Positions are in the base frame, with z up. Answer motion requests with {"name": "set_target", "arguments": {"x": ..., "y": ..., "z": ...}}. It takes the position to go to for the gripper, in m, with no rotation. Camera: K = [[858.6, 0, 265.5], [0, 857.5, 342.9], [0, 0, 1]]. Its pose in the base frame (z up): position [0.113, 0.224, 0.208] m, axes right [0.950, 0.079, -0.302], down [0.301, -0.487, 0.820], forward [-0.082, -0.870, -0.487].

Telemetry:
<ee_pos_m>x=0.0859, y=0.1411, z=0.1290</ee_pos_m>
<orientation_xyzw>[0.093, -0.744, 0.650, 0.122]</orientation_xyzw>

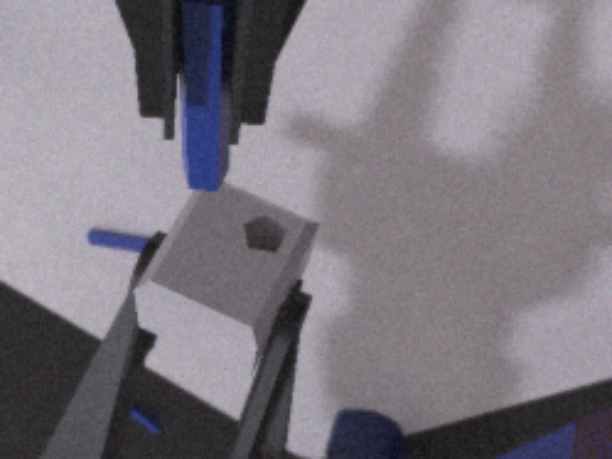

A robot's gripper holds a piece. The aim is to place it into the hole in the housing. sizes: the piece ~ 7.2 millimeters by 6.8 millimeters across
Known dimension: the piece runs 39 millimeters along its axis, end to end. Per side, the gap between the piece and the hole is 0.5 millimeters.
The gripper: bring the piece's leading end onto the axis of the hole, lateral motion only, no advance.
{"name": "set_target", "arguments": {"x": 0.0953, "y": 0.1417, "z": 0.1207}}
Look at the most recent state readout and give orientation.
[0.093, -0.744, 0.650, 0.122]
